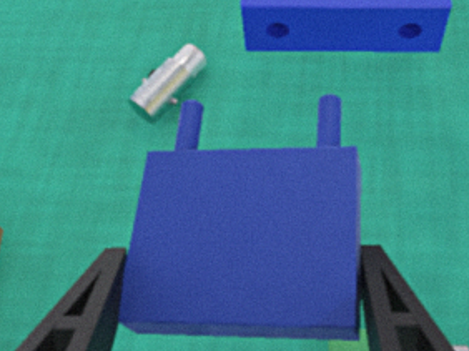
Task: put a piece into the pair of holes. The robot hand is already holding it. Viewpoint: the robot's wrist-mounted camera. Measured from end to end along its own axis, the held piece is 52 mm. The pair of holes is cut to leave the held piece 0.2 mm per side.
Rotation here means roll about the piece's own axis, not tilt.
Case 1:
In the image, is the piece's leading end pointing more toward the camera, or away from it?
Away

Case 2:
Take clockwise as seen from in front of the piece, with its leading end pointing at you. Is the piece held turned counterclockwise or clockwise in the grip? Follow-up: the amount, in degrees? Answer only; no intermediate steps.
10 degrees clockwise

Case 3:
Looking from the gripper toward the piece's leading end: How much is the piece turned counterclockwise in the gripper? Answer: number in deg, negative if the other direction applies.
10

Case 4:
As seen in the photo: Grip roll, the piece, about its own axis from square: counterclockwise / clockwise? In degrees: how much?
10 degrees counterclockwise
